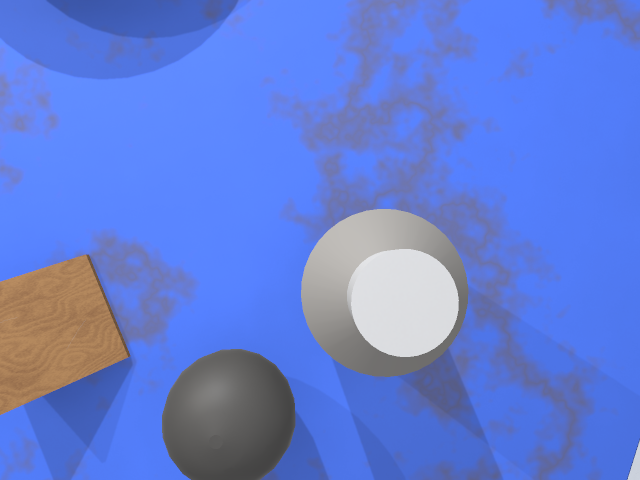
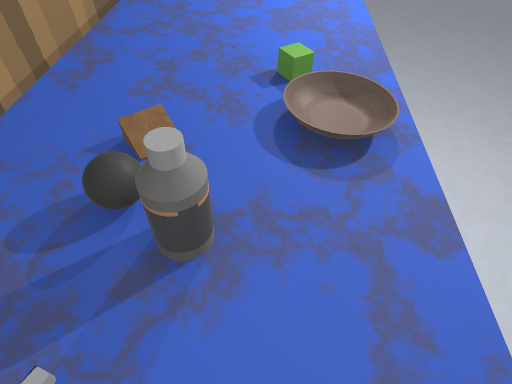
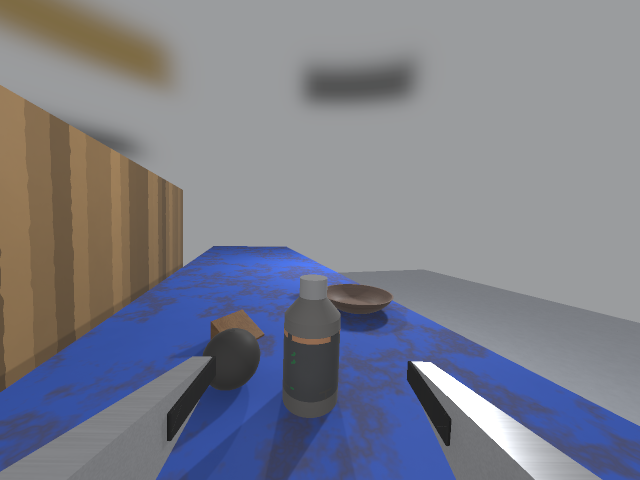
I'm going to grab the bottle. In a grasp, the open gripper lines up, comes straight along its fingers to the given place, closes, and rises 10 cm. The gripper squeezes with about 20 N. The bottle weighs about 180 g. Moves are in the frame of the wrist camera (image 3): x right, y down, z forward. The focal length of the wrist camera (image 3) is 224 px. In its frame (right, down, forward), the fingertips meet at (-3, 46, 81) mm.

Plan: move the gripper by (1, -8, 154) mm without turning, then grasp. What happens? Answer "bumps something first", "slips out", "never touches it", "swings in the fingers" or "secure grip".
secure grip

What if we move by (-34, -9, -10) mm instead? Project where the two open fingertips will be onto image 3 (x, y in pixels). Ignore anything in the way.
(95, 354) and (313, 359)

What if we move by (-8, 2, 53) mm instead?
(244, 318) and (360, 321)

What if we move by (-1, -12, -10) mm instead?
(199, 343) and (415, 348)

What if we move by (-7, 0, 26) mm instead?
(227, 335) and (372, 338)
